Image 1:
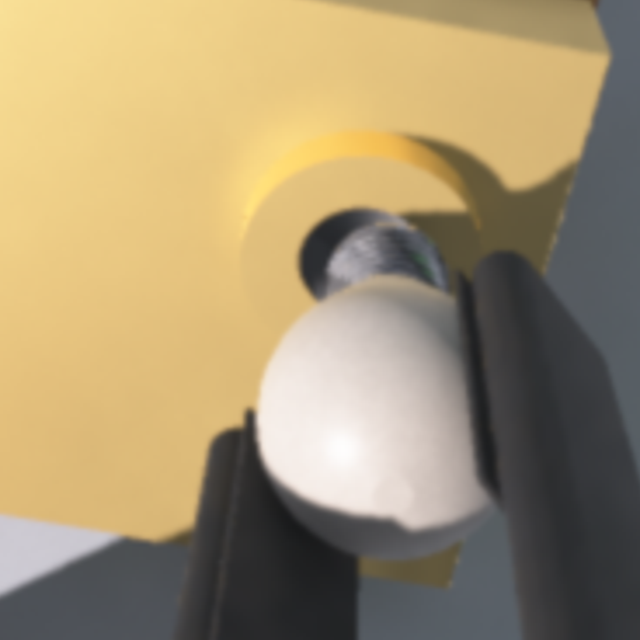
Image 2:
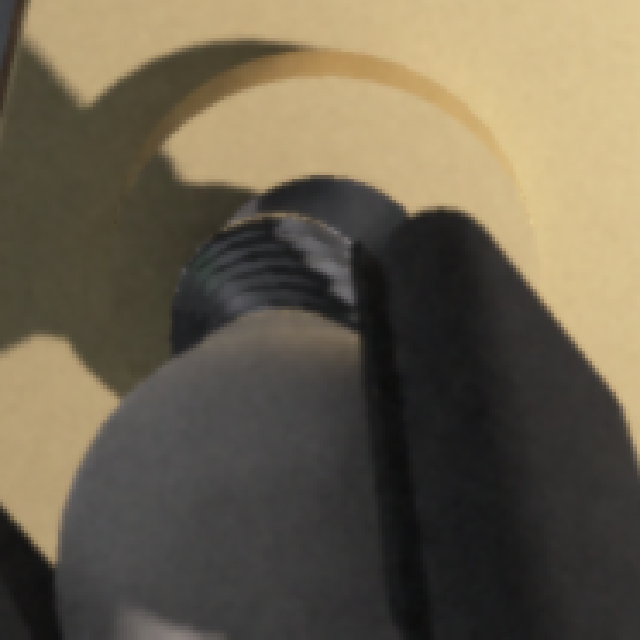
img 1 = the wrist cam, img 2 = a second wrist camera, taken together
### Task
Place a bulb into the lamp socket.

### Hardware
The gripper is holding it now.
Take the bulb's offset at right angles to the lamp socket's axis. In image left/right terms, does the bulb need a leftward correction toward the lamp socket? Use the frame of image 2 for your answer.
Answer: No

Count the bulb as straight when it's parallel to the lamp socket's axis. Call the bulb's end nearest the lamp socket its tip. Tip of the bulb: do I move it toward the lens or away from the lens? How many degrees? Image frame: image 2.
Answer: Away from the lens, 7°
